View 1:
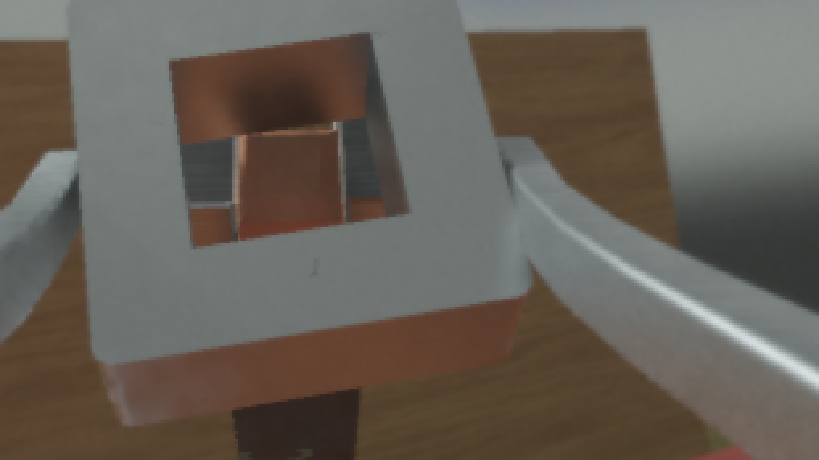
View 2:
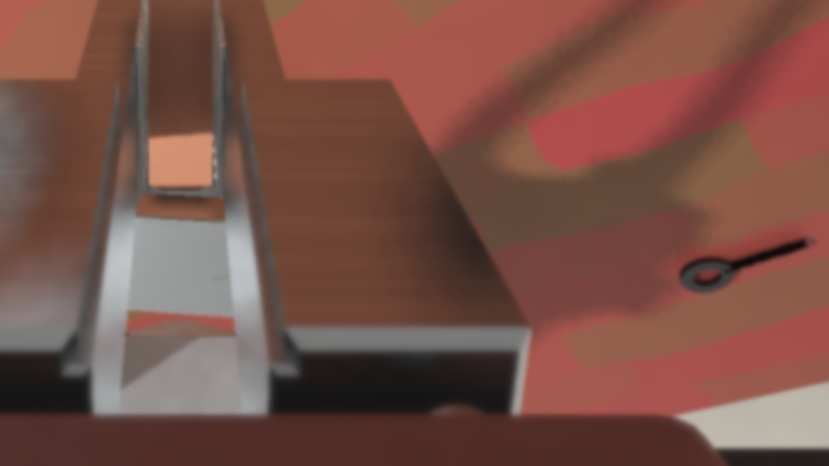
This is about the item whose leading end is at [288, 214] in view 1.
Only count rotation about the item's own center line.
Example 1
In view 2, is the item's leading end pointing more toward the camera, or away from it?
toward

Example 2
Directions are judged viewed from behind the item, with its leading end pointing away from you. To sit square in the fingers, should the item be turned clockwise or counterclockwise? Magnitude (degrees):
clockwise, 8°

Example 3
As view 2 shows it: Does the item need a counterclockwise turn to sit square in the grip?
yes
